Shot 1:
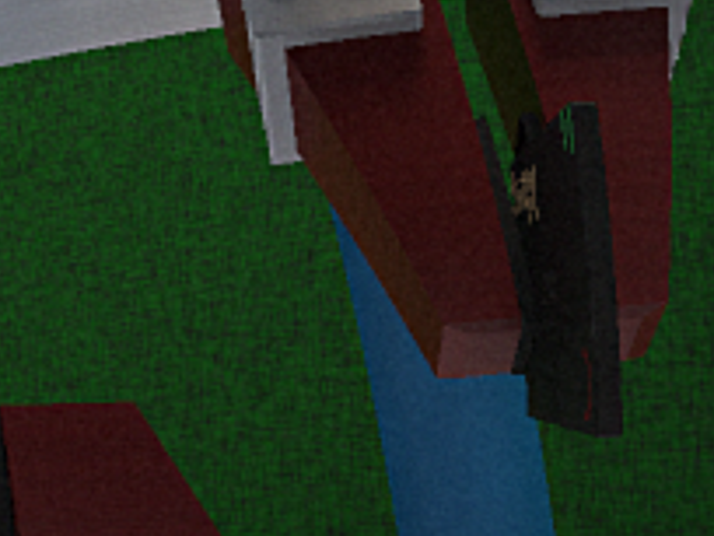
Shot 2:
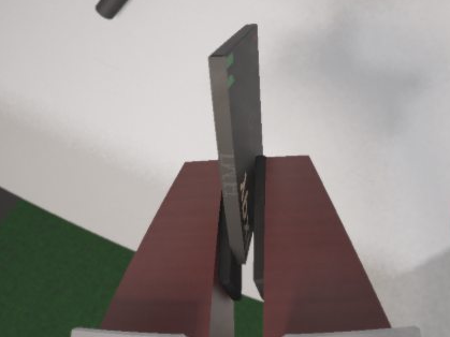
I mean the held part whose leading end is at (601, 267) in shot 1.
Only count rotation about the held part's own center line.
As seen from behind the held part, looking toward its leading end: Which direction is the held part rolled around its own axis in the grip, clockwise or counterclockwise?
Counterclockwise
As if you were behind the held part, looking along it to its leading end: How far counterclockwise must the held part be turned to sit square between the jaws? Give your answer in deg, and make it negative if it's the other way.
-4
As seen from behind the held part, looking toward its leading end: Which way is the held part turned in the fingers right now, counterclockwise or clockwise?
Counterclockwise
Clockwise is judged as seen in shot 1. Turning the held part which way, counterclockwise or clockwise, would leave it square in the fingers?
Counterclockwise
